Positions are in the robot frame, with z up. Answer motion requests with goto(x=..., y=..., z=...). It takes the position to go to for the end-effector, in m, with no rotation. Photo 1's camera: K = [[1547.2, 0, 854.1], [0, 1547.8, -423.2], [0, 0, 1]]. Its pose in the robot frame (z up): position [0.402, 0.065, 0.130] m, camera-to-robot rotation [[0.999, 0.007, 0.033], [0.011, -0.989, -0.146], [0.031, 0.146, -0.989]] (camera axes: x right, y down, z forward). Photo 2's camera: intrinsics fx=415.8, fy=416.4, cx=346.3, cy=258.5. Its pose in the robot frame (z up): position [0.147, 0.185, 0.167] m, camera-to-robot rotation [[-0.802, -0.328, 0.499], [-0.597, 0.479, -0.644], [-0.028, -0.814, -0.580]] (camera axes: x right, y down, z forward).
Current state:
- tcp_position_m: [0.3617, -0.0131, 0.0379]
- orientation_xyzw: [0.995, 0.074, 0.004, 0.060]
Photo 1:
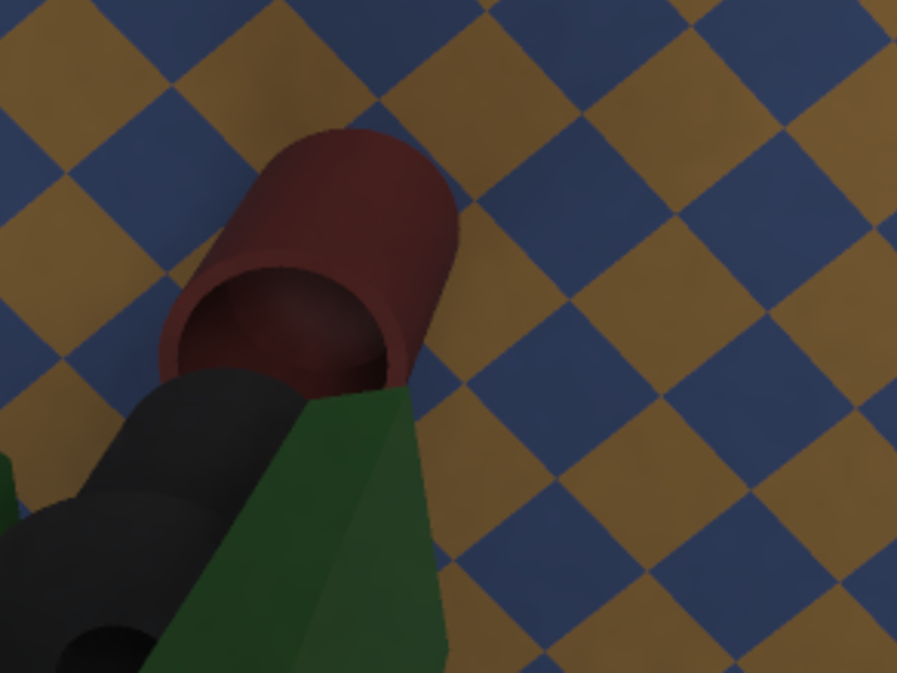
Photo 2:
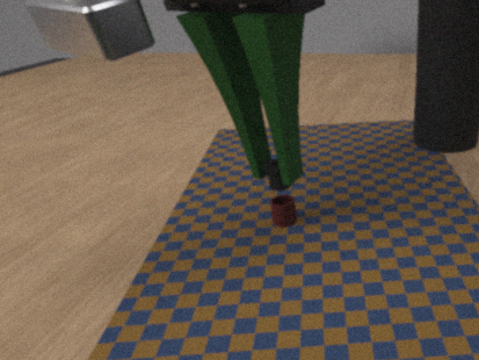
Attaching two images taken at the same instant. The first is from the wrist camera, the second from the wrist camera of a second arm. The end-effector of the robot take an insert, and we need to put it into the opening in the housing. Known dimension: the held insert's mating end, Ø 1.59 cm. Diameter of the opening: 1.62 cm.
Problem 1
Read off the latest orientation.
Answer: [0.995, 0.074, 0.004, 0.060]

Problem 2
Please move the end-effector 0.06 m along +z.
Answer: goto(x=0.3617, y=-0.0131, z=0.0979)
